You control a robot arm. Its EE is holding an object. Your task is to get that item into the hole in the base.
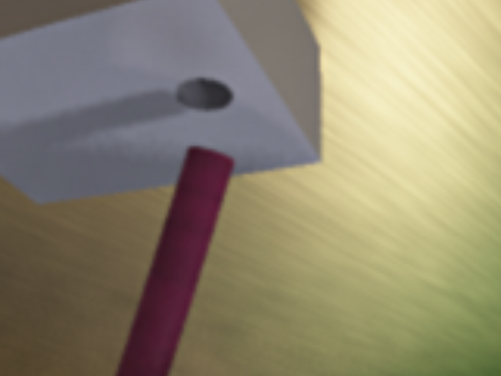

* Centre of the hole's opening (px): x=204, y=95
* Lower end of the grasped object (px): x=211, y=154
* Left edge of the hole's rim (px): x=175, y=92
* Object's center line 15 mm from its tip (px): x=177, y=264
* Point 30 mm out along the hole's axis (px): x=183, y=306
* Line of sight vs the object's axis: 79 deg
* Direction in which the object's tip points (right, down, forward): [0.30, -0.93, 0.22]
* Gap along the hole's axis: 9 mm
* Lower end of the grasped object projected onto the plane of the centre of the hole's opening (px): x=216, y=97
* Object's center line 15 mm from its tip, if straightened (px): x=202, y=261
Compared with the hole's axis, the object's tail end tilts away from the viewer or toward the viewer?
Away
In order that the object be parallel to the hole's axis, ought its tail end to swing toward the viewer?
Yes
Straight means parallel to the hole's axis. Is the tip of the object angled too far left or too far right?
Too far right
